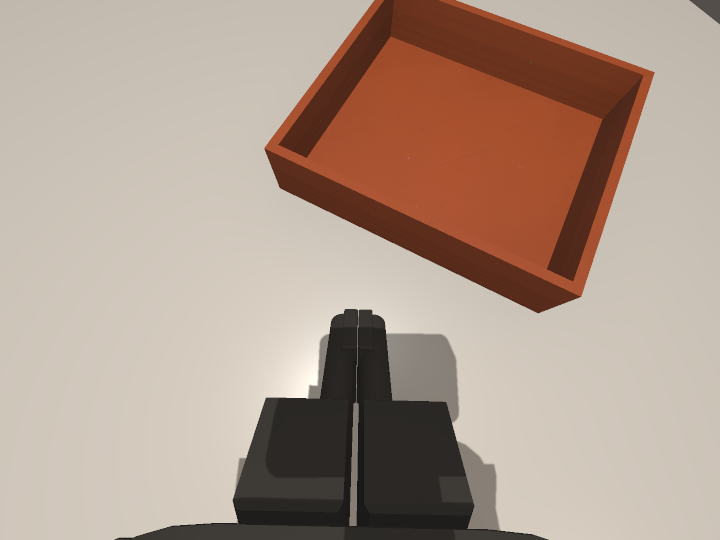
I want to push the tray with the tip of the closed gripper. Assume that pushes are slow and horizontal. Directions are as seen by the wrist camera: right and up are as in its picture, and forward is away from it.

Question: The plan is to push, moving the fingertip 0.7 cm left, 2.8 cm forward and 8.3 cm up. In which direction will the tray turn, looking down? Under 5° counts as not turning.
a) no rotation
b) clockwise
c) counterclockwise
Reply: b

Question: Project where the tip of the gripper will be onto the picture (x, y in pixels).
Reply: (342, 139)
